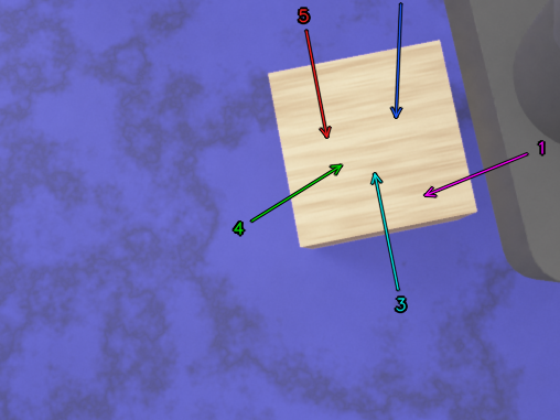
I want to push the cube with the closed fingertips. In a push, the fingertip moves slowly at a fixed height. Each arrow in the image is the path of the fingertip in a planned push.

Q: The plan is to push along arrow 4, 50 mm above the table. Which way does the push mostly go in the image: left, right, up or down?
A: right

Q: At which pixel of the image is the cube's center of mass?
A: (371, 152)

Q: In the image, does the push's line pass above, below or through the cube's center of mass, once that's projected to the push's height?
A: Through it

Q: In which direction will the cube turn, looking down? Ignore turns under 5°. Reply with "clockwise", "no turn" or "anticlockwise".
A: no turn
